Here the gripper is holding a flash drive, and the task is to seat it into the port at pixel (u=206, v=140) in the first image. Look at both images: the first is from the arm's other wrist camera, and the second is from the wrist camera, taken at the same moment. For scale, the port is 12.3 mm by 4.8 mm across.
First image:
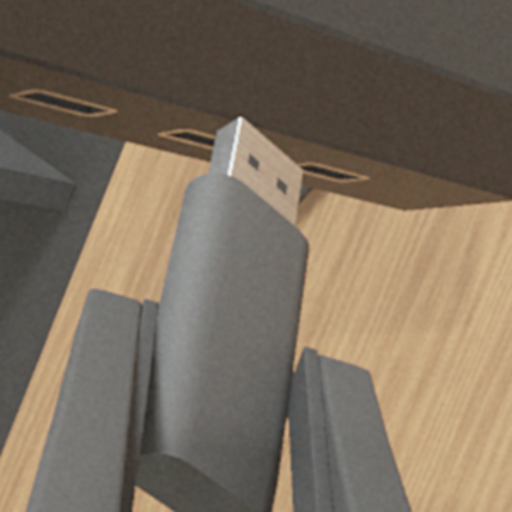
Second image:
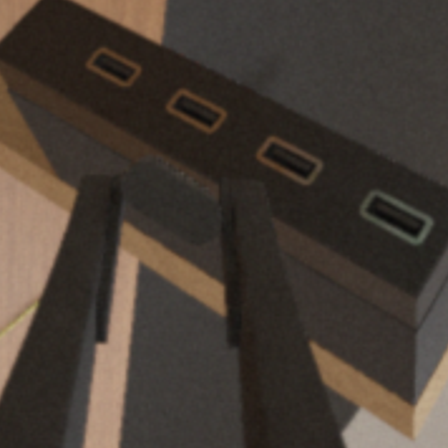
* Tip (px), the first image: (260, 150)
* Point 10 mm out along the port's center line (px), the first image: (201, 208)
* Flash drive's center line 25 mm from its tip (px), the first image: (233, 298)
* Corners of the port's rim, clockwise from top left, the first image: (164, 134), (186, 130), (247, 146), (224, 150)
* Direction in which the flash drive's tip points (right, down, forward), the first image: [0.15, -0.67, 0.73]
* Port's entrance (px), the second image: (196, 110)
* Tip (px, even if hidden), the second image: (172, 185)
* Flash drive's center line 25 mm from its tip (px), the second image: (171, 192)
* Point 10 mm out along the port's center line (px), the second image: (188, 87)
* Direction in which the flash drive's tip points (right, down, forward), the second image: [0.01, 0.12, 0.99]
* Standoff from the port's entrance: 5 mm
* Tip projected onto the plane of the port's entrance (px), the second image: (176, 197)
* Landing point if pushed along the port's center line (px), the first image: (262, 109)
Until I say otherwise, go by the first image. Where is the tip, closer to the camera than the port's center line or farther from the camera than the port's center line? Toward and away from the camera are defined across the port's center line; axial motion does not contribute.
Closer
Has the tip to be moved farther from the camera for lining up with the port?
Yes
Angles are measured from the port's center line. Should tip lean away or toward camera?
toward
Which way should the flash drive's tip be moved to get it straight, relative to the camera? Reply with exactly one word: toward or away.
toward
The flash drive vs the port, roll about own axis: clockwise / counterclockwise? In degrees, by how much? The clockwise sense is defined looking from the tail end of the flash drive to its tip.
2 deg counterclockwise
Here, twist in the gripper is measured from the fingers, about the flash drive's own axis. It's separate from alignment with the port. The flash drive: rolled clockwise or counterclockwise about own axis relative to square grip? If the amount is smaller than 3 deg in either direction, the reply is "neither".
Clockwise
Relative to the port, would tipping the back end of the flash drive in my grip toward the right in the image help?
Yes
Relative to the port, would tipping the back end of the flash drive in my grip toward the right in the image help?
Yes
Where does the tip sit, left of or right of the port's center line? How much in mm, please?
8 mm right
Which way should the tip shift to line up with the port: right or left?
Left
